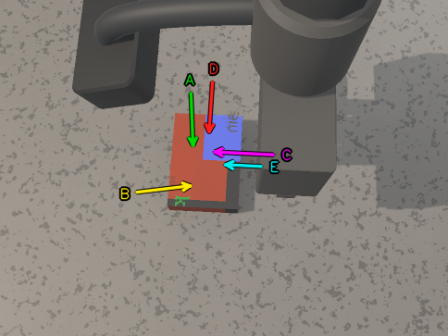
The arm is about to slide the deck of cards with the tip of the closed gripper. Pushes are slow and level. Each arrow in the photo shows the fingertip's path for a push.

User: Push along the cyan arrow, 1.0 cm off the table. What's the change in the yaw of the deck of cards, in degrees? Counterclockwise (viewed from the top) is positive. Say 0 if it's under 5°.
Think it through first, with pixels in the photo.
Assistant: The push goes from (261, 166) to (225, 164).
In the photo, it goes mostly left.
The center of mass is at (206, 163).
The push's line passes through the center of mass.
Pushing left, through the center of mass, slides it with almost no turn.
Answer: 0
